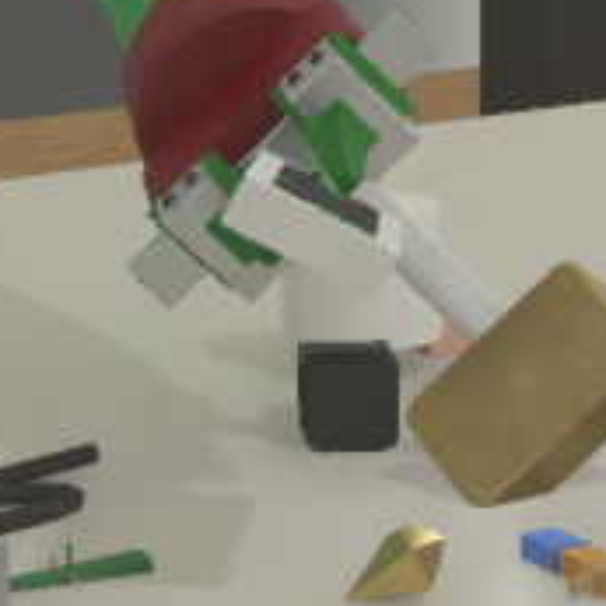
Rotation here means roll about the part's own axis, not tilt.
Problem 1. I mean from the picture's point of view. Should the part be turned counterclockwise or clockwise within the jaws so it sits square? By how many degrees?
18 degrees clockwise

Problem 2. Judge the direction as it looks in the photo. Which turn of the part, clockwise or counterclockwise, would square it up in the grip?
clockwise

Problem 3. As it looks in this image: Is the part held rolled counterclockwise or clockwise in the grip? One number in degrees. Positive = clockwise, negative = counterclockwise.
-18
